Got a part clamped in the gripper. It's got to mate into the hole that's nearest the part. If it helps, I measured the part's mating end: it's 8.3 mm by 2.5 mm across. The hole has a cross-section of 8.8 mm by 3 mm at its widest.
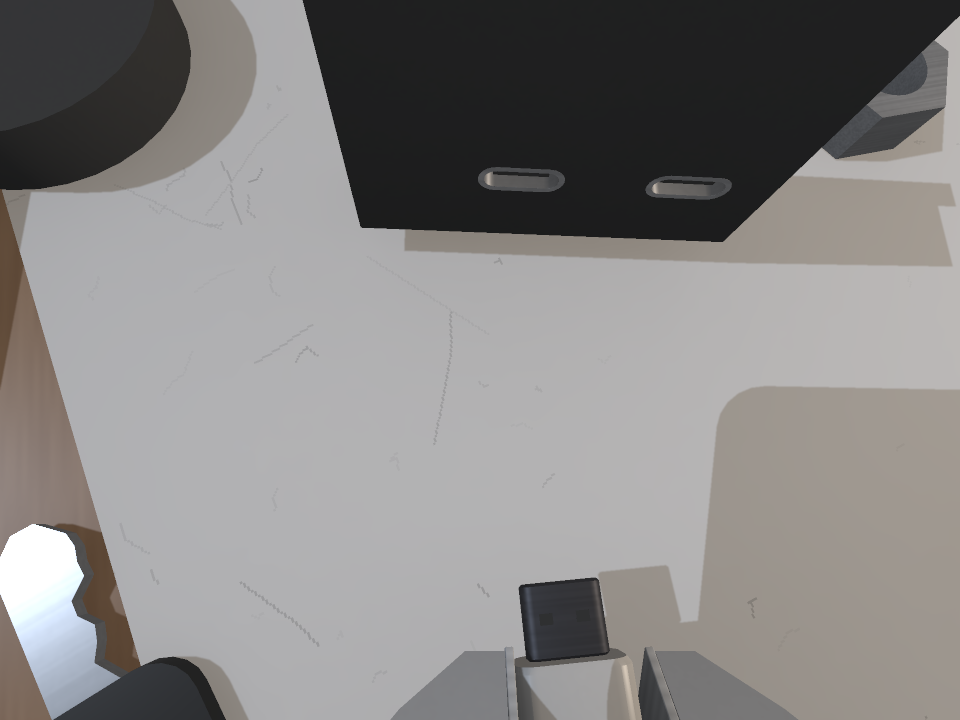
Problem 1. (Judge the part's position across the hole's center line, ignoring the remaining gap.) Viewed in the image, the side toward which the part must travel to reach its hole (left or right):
Left
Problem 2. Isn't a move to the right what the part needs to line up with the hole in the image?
No
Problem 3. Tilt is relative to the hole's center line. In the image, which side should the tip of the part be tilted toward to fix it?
Right
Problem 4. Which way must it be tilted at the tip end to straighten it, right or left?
right
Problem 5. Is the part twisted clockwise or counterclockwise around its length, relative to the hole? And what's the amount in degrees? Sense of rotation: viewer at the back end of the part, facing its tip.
counterclockwise, 5 degrees
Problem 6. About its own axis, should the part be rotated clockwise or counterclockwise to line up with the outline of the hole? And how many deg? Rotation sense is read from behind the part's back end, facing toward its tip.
clockwise, 5 degrees
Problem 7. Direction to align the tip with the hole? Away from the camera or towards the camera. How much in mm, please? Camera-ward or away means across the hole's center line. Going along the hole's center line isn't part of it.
towards, 4.5 mm
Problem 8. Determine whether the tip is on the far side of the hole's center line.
yes
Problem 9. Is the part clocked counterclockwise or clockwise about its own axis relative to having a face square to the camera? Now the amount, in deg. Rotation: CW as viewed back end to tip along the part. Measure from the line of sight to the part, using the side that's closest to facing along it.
clockwise, 7 degrees
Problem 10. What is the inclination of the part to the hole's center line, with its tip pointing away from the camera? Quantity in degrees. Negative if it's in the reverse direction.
+4
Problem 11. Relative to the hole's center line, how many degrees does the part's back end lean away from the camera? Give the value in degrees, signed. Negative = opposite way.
-4
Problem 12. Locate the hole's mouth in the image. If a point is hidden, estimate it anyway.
[521, 179]
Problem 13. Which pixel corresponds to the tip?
[558, 581]
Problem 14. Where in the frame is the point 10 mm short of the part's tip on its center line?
[572, 691]
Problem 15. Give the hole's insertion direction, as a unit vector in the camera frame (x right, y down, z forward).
[0.00, -0.96, 0.26]
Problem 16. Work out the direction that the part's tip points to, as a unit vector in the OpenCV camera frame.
[-0.09, -0.93, 0.34]
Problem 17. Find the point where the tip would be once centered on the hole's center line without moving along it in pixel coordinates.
[530, 586]
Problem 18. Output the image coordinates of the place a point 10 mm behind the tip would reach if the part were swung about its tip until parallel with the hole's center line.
[562, 690]
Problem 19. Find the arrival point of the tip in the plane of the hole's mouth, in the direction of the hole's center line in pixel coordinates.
[544, 199]
